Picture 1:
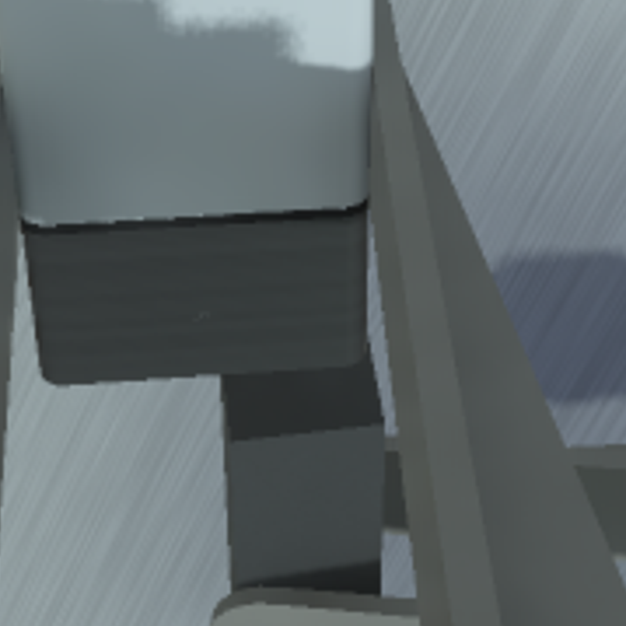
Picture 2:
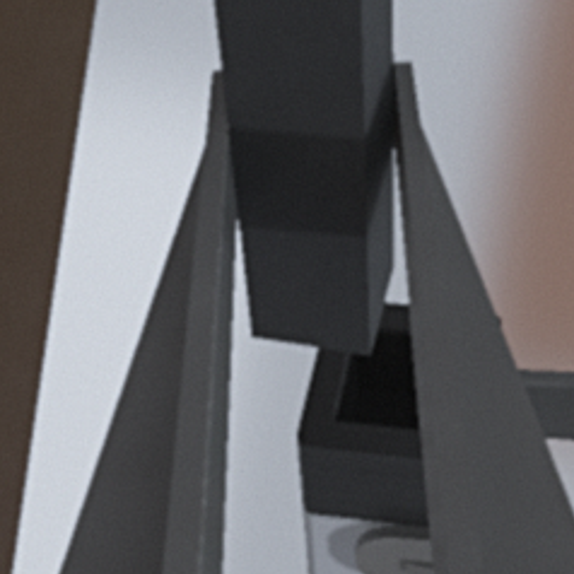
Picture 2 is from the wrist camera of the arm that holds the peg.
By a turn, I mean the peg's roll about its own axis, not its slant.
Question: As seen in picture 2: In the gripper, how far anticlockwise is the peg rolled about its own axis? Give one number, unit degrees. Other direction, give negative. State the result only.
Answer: -15.3
